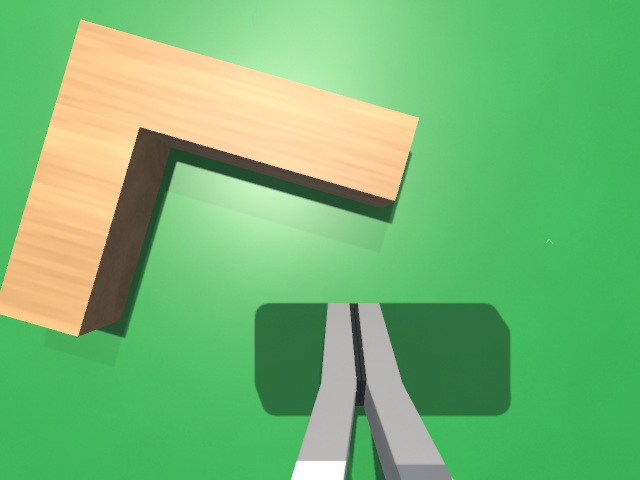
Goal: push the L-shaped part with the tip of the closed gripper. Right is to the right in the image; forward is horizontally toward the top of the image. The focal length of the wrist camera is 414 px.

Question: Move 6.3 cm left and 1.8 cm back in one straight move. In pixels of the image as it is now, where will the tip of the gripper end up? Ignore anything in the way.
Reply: [130, 379]

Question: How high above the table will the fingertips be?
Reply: 1.6 cm

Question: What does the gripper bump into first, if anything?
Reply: Nothing
